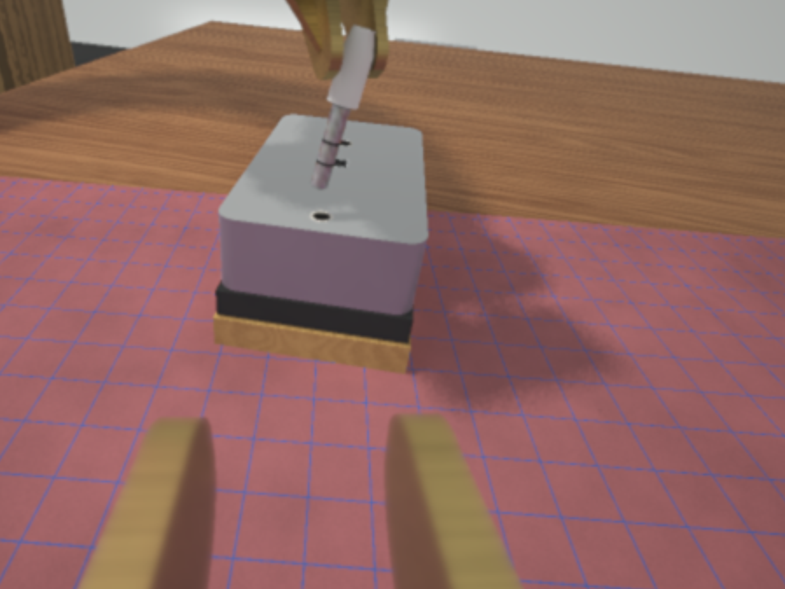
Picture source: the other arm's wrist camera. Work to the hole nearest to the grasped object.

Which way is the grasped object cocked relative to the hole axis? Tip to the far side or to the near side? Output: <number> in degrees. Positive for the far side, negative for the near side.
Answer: -4.7

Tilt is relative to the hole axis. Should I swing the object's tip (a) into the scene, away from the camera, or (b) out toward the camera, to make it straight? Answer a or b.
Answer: a

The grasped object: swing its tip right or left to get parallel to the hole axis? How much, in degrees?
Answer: 11.2° right

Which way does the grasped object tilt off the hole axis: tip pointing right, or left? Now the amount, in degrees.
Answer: 11.2° left
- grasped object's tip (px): [318, 187]
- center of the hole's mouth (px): [321, 216]
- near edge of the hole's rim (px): [321, 220]
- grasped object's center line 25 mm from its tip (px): [338, 118]
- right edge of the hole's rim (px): [330, 217]
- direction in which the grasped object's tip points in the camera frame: [-0.26, 0.84, 0.48]
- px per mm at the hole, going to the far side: 1.3
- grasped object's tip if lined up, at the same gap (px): [323, 186]
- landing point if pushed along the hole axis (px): [316, 216]
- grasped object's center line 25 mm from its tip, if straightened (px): [323, 117]
